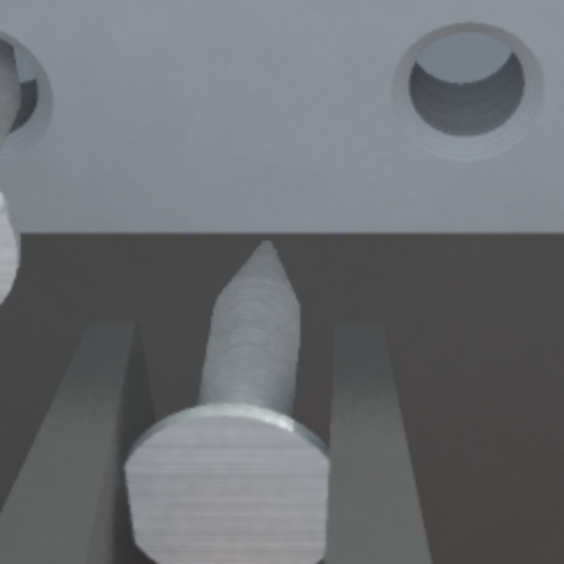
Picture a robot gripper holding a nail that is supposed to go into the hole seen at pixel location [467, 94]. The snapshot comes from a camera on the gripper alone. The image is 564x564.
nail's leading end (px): (267, 245)
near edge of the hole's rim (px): (471, 40)
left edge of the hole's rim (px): (409, 92)
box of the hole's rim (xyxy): [409, 40, 525, 145]
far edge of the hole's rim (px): (463, 145)
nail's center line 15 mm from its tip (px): (250, 371)
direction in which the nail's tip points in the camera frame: [0.00, -0.58, 0.81]
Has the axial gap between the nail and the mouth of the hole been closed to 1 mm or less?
yes
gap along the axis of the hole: 0 mm
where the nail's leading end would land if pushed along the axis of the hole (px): (267, 244)
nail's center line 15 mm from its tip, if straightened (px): (251, 375)
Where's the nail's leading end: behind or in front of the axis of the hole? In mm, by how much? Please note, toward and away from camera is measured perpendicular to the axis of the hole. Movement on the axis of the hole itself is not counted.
12 mm behind
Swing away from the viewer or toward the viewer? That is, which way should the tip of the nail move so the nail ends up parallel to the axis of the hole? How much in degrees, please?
1 degree toward
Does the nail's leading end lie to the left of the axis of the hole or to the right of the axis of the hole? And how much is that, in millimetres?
13 mm left
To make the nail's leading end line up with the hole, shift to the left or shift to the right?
right
